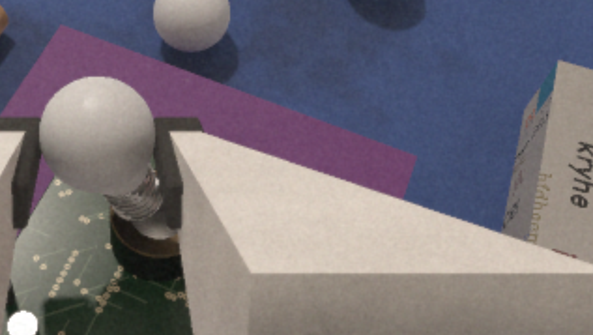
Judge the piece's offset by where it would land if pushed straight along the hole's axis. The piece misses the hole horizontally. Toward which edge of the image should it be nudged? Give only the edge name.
right

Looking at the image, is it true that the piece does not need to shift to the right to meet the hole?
No

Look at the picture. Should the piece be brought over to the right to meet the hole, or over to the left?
right

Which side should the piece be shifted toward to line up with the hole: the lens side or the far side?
the lens side

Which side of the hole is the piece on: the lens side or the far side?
the far side

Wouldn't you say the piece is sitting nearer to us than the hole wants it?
No

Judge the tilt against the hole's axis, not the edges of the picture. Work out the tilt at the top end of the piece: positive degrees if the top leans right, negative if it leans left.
-19°

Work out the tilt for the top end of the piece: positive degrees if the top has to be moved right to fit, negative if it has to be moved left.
+19°
